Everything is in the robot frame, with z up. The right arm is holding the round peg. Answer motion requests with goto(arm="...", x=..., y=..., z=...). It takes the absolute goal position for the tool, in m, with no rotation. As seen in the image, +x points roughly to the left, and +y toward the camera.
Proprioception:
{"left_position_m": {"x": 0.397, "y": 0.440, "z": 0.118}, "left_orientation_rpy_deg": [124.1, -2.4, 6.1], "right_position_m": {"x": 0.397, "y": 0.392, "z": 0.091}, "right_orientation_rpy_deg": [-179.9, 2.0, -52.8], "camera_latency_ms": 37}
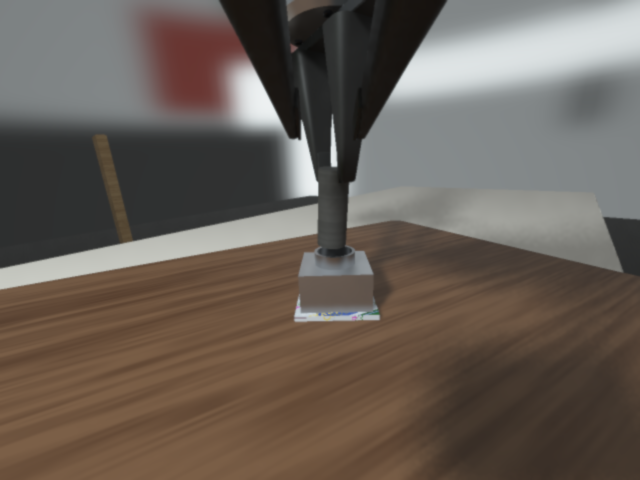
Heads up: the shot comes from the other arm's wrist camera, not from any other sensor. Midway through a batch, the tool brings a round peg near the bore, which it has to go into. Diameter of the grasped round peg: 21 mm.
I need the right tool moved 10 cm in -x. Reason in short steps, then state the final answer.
Now at {"x": 0.397, "y": 0.392, "z": 0.091}
Move by {"x": -0.100, "y": 0.000, "z": 0.000}
x: 0.397 - 0.100 = 0.297
y: 0.392 + 0.000 = 0.392
z: 0.091 + 0.000 = 0.091
Answer: goto(arm="right", x=0.297, y=0.392, z=0.091)

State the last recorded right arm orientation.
[-179.9, 2.0, -52.8]
